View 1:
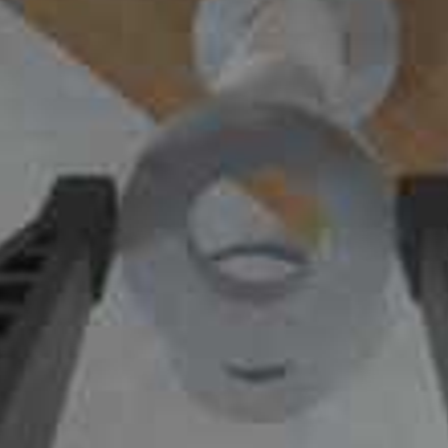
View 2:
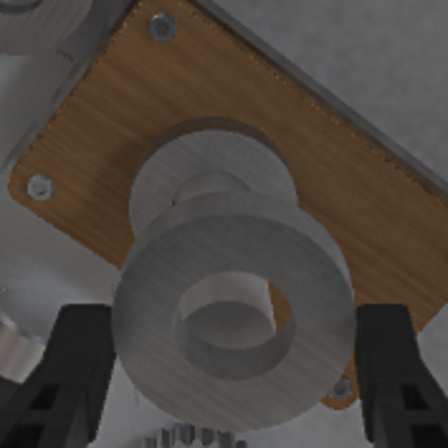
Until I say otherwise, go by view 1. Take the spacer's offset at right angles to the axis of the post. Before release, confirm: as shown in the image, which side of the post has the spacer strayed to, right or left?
Left
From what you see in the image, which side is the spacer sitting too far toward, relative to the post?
The left
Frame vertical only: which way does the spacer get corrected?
Toward the top
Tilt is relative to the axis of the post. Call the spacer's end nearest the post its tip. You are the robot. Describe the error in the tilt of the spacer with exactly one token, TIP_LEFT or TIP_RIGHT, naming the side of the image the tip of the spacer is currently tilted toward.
TIP_LEFT
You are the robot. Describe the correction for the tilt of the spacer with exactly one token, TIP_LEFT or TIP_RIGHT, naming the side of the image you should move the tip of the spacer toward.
TIP_RIGHT
